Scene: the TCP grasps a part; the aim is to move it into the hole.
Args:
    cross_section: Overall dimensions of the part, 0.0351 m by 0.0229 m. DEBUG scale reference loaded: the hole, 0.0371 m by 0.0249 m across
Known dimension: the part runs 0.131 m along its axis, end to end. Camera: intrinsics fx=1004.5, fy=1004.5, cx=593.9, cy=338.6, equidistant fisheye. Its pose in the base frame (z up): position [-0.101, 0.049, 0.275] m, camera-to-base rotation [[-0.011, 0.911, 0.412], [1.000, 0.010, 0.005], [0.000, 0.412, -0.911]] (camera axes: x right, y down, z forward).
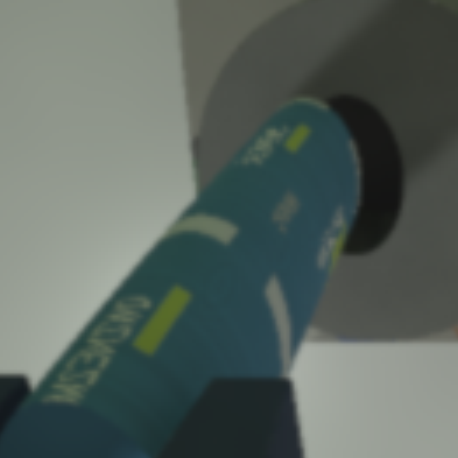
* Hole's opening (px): [349, 177]
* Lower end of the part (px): [308, 176]
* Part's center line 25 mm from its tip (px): [285, 213]
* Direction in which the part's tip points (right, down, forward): [-0.08, -0.44, 0.90]
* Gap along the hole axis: 3.4 mm
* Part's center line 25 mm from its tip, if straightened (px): [275, 209]
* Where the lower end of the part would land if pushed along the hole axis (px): [312, 172]
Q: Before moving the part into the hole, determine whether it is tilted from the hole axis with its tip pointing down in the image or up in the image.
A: Up
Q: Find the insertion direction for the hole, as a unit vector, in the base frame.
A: [0.00, 0.00, -1.00]
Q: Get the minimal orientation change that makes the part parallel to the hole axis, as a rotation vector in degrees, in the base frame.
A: [5, -2, 0]
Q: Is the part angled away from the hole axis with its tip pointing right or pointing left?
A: Left
